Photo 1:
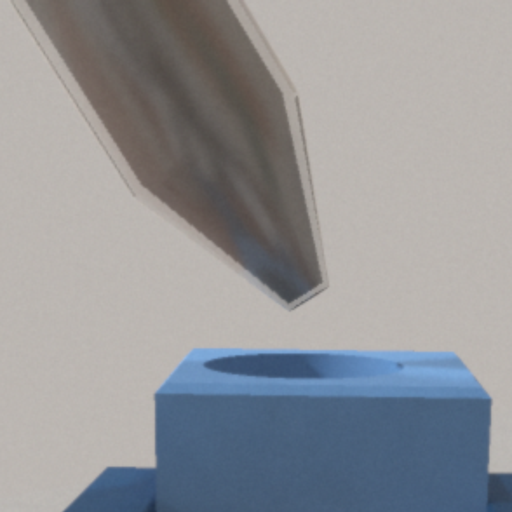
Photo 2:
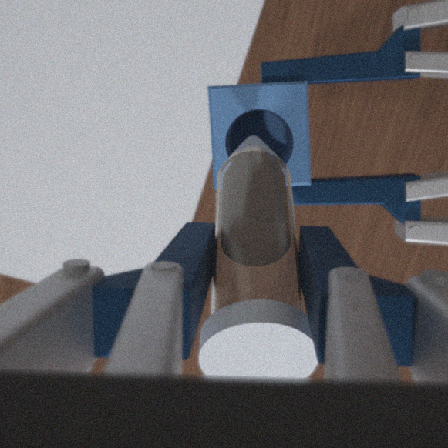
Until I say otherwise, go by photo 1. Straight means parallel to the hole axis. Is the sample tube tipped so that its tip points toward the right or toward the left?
Its tip points toward the right.
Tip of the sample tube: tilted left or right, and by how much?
Right by 33°
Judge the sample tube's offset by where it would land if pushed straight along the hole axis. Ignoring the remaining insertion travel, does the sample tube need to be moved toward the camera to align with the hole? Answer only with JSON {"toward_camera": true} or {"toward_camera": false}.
{"toward_camera": true}
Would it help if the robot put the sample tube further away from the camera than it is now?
No
